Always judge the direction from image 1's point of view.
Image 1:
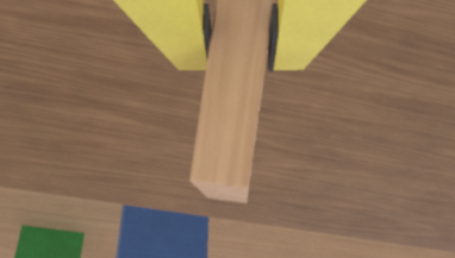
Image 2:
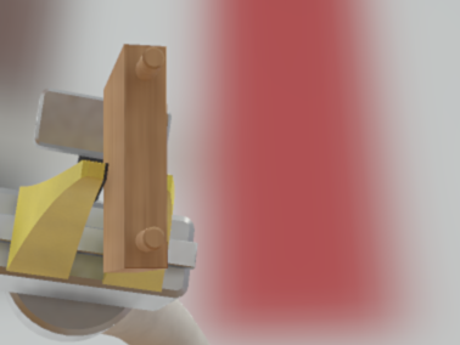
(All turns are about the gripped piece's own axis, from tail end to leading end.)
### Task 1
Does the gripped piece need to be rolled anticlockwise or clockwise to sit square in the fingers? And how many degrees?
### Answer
Anticlockwise, 8°
